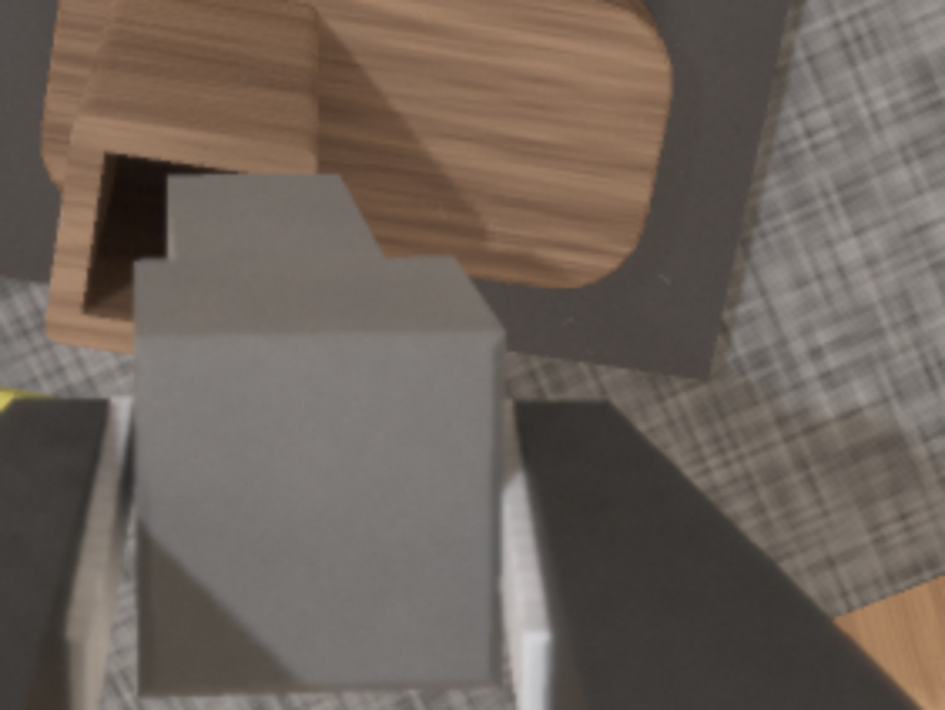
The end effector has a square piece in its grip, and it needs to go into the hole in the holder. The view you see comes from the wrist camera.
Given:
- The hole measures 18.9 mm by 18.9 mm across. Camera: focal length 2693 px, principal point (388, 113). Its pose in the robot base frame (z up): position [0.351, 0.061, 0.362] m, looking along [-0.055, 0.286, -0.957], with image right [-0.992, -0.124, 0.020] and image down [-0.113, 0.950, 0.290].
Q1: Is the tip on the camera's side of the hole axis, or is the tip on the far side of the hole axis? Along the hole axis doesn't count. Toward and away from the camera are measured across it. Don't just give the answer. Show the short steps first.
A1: Tip at (253, 257), hole at (179, 246)
Gap along the axis ≈ 8.4 mm
Pushed straight in, it lands at (255, 230)
Its miss has a component of 24.9 px towards the camera
Scale that way ≈ 8.72 px/mm
Offset = 24.9 / 8.72 = 2.9 mm
Answer: Camera's side

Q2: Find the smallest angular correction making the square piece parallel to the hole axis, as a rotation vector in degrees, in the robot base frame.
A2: [-10, 3, 0]

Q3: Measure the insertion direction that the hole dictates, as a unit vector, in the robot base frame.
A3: [0.00, 0.00, -1.00]

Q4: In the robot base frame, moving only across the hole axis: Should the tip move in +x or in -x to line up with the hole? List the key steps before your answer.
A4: Move right ≈ -7.9 mm, along [-1.00, 0.01, 0.00]
Move away from the camera ≈ 2.8 mm, along [0.01, 1.00, 0.00]
x: -7.9 × -1.0 + 2.8 × 0.01 = 7.9 mm
Answer: +x

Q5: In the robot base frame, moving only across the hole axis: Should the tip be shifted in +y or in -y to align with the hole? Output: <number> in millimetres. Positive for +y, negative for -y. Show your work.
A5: Move right ≈ -7.9 mm, along [-1.00, 0.01, 0.00]
Move away from the camera ≈ 2.8 mm, along [0.01, 1.00, 0.00]
y: -7.9 × 0.01 + 2.8 × 1.0 = 2.7 mm
Answer: 2.7

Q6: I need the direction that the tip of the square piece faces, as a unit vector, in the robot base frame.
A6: [0.05, 0.18, -0.98]

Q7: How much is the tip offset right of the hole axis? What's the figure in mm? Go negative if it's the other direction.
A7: 7.9

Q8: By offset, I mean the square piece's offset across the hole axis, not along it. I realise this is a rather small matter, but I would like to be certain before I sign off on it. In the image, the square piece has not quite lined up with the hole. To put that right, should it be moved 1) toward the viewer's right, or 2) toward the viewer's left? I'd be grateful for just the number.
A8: 2

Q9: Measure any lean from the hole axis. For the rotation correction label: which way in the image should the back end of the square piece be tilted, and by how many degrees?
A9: Left, 3°

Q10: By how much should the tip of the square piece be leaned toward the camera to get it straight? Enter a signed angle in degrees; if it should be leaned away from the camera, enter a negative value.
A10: 10°

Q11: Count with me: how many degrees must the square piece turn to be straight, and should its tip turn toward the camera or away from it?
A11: 10 degrees, toward the camera.

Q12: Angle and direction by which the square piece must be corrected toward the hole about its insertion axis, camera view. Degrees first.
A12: 9° clockwise

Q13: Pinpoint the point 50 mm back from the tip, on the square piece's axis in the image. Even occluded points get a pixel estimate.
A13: (279, 357)

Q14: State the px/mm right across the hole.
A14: 9.3

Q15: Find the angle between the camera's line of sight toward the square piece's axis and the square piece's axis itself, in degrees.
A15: 10°

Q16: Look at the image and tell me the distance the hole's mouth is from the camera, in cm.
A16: 29.2 cm

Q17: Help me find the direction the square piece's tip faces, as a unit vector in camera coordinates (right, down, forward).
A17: [-0.10, -0.12, 0.99]

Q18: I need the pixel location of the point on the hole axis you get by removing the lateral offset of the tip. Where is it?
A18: (175, 273)

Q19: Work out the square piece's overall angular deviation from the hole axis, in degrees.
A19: 11°
